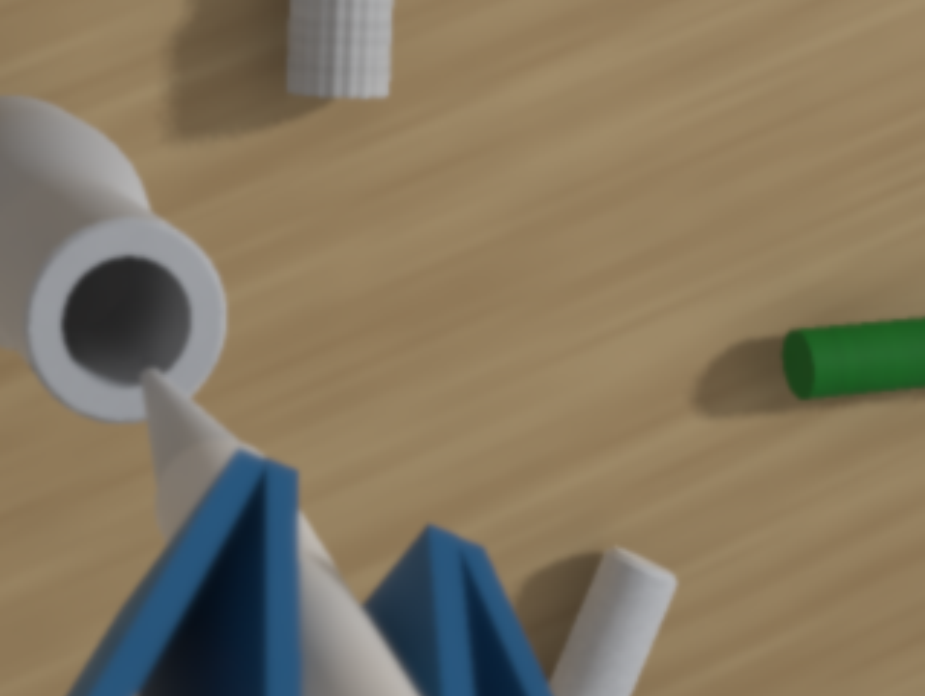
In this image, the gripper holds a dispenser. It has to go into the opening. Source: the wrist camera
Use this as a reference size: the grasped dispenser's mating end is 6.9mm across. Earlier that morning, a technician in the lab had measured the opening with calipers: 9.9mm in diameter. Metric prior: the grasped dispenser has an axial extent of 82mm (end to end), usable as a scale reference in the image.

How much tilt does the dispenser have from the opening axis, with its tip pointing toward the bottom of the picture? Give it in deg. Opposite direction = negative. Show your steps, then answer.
Tip at [150, 377]
50 mm back along its center line: [308, 669]
If it were straight, that would be at [346, 580]
The difference has a component of 87.4 px toward the bottom of the picture
At about 19.93 px/mm, that's 87.4 / 19.93 = 4.4 mm
Its rear end leans asin(4.4 / 50) = 5° that way, so its tip points toward the top of the picture
=> -5

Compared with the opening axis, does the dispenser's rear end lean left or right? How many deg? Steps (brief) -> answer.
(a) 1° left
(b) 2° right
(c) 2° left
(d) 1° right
Tip at [150, 377]
50 mm back along its center line: [308, 669]
If it were straight, that would be at [346, 580]
The difference has a component of 37.0 px left
At about 19.37 px/mm, that's 37.0 / 19.37 = 1.9 mm
Its rear end leans asin(1.9 / 50) = 2° that way, so its tip points right
=> c

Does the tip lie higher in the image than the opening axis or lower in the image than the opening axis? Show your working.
Tip at [150, 377], opening at [127, 321]
Gap along the axis ≈ 9.7 mm
Pushed straight in, it lands at [124, 350]
Its miss has a component of 28.8 px toward the bottom of the picture
Scale that way ≈ 13.37 px/mm
Offset = 28.8 / 13.37 = 2.2 mm
=> lower

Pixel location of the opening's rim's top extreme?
[126, 255]

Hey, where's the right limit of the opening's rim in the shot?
[191, 319]

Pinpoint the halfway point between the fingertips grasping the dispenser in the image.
[299, 578]

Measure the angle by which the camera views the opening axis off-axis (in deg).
15°

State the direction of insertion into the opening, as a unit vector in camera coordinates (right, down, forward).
[-0.23, -0.02, 0.97]

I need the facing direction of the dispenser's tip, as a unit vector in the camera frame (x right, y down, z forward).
[-0.19, -0.11, 0.98]
